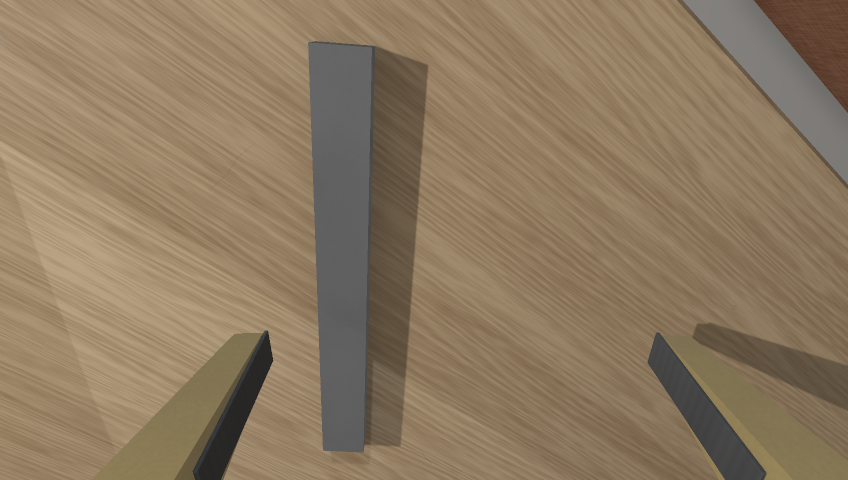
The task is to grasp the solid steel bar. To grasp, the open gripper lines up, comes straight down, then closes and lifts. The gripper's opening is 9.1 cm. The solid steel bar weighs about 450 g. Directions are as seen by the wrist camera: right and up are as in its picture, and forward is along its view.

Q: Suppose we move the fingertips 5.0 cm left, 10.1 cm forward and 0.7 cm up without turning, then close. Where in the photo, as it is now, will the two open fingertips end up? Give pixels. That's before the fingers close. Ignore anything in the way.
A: (238, 278) and (433, 280)

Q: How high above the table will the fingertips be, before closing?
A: 0.5 cm

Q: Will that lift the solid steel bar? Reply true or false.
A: true
